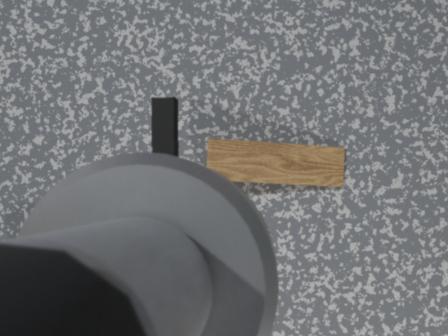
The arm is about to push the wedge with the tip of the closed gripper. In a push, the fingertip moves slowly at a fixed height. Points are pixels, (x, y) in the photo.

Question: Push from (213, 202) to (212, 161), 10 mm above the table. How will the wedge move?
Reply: It slides, and turns clockwise by about 20° (seen from above).
